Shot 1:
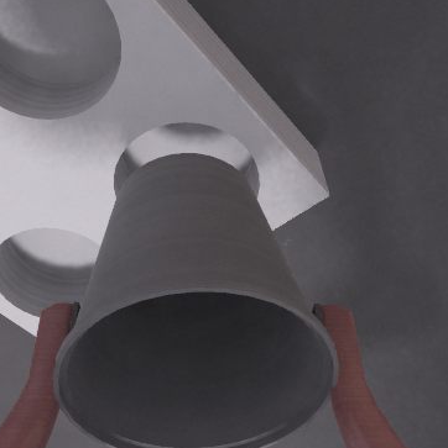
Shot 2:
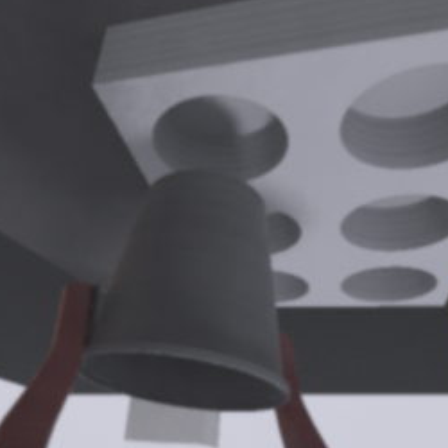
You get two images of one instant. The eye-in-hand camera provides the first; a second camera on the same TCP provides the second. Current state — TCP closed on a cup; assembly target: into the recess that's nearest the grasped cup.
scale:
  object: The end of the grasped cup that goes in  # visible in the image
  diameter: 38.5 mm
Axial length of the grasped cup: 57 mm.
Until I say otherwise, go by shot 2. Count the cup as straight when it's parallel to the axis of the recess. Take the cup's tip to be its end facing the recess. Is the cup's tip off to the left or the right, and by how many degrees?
The right, 3°
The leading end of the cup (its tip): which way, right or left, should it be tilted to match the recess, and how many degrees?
Left, 3°
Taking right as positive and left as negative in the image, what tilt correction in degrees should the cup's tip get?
-3°
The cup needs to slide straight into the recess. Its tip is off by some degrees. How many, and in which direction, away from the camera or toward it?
2 degrees, away from the camera.
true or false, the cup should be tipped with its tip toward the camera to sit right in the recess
true
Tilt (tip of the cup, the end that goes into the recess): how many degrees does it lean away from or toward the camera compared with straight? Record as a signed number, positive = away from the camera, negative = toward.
2°
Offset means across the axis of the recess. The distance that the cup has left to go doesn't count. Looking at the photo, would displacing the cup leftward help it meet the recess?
No
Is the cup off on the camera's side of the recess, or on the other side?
the other side
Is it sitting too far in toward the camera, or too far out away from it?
Too far out away from it
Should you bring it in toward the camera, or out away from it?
In toward the camera
